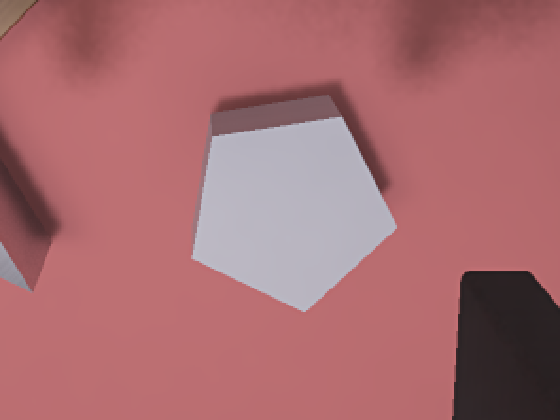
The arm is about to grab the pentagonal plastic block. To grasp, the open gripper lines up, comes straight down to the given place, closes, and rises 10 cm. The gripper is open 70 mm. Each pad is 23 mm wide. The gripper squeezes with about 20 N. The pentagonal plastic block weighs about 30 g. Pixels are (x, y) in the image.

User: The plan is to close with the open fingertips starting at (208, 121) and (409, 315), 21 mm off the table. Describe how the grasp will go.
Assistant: The fingers miss it, and close on air.
